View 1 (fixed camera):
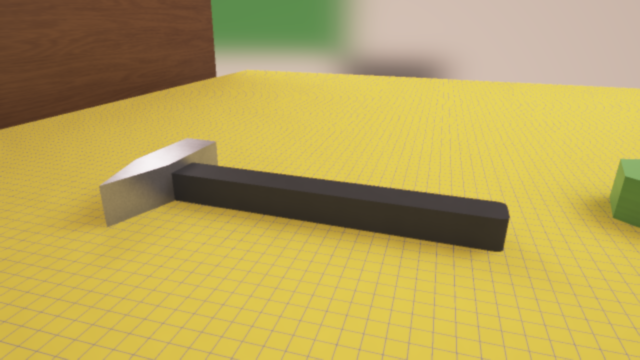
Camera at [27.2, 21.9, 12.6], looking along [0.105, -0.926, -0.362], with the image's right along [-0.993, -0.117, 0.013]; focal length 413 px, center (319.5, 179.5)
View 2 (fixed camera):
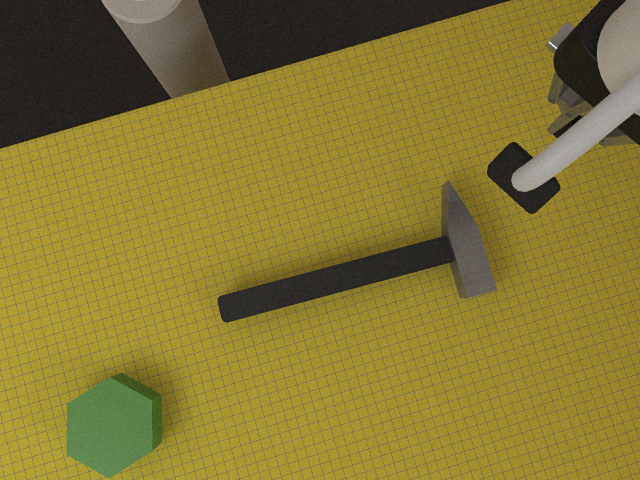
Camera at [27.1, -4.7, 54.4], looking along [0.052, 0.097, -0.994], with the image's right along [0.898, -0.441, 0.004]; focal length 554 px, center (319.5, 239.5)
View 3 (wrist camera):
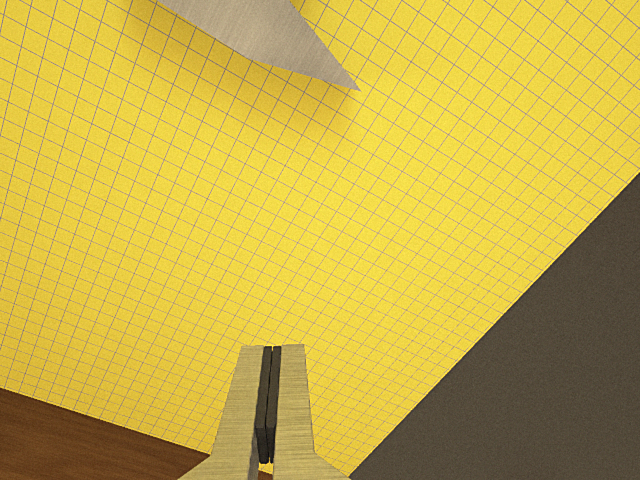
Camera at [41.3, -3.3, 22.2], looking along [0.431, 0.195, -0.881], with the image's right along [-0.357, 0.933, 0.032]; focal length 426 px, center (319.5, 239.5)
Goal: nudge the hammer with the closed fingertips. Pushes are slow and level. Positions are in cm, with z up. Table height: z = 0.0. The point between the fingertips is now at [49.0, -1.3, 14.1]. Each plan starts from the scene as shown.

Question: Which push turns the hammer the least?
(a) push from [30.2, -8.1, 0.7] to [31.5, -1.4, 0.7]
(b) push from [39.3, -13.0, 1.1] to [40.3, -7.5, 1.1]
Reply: (b)
